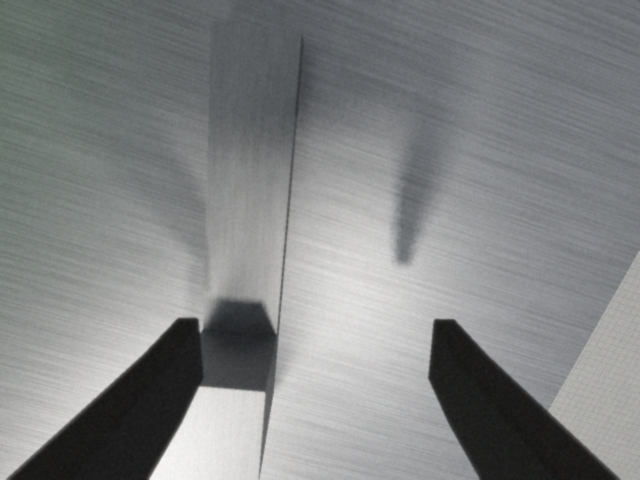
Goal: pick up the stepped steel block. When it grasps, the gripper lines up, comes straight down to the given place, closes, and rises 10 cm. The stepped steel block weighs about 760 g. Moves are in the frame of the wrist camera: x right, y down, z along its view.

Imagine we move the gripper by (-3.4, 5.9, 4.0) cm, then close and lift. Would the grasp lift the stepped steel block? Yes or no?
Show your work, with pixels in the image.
Open fingertips: (144, 472) and (315, 472)
Their height above the table: 2.6 cm
Way in: clear.
Between the pads: nothing. They close 0.6 cm to the side of it.
Answer: No

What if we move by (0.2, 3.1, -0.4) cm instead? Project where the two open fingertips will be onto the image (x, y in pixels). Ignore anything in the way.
(202, 465) and (441, 465)

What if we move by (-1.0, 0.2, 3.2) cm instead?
(200, 332) and (380, 332)

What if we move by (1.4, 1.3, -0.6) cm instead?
(244, 403) and (485, 403)

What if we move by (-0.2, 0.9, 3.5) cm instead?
(224, 348) and (400, 349)

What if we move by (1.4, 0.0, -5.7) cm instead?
(177, 459) and (635, 459)
